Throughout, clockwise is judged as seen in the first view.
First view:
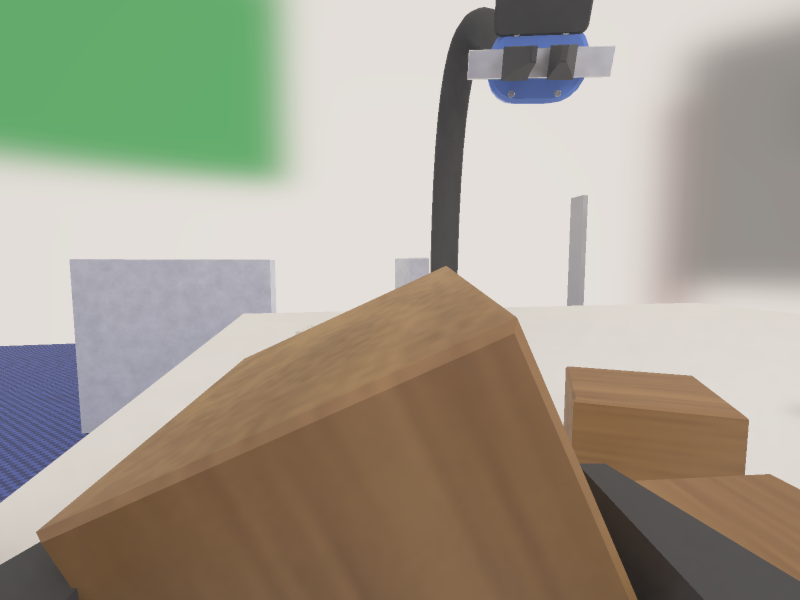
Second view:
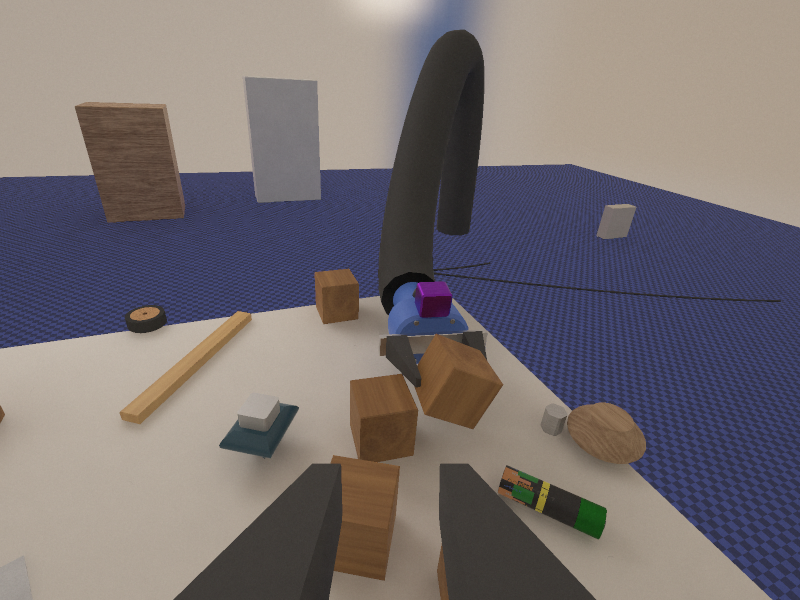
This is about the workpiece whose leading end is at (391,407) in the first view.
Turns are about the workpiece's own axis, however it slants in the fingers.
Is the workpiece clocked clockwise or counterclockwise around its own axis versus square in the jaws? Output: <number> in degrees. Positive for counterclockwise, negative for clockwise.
+25
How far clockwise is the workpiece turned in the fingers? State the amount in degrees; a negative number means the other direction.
-25
